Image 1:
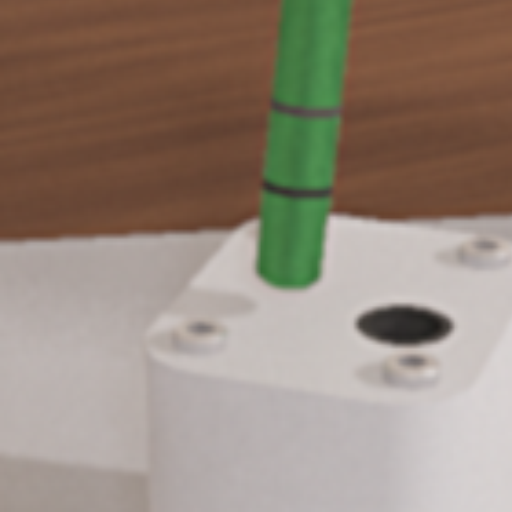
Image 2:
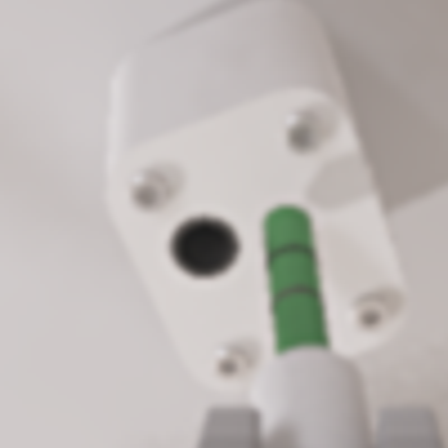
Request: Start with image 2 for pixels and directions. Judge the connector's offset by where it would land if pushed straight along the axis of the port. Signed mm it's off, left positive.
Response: -10 mm

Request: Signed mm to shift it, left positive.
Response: 10 mm

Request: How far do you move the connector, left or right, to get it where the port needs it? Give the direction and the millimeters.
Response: 10 mm left

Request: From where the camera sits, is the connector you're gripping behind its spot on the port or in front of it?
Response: In front

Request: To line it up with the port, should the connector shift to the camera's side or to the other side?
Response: the other side

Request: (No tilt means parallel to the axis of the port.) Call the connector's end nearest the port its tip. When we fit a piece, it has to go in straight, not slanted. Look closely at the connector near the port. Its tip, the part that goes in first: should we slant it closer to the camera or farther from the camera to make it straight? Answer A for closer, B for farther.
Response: B
